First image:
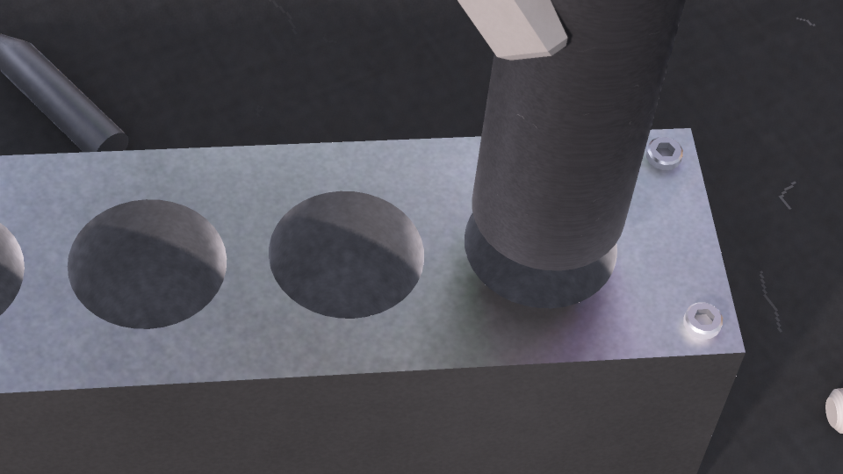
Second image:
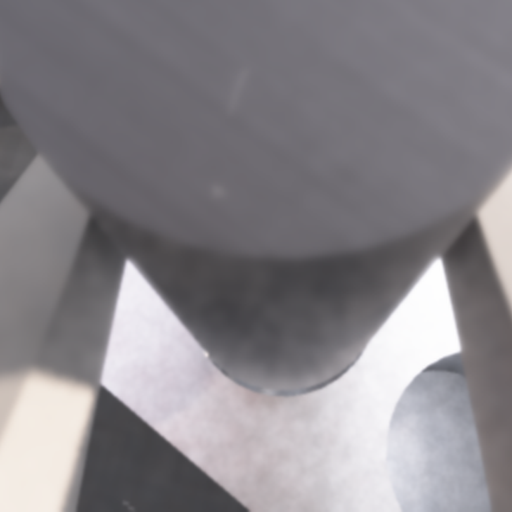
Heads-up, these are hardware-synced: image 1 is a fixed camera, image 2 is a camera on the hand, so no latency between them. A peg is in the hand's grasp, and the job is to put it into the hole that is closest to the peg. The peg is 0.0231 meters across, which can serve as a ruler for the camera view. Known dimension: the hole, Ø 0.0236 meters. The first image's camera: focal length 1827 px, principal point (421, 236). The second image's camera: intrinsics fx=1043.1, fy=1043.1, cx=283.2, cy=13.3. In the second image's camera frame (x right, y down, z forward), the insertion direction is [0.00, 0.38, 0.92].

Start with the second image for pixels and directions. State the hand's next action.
It's lined up and straight, so push it straight in.
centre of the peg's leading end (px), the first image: (548, 207)
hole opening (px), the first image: (540, 244)
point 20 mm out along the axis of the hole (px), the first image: (557, 164)
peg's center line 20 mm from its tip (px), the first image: (566, 122)
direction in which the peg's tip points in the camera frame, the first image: [-0.07, 0.58, 0.81]
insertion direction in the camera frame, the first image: [-0.07, 0.58, 0.81]
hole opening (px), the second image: (283, 295)
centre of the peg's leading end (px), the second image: (283, 284)
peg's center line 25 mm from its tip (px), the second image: (283, 245)
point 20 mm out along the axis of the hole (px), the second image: (283, 269)
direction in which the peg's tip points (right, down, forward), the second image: [0.00, 0.38, 0.92]
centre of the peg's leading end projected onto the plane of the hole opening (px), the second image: (283, 295)
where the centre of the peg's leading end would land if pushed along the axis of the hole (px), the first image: (541, 244)
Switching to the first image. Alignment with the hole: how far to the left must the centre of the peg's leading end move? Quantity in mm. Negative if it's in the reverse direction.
0.0
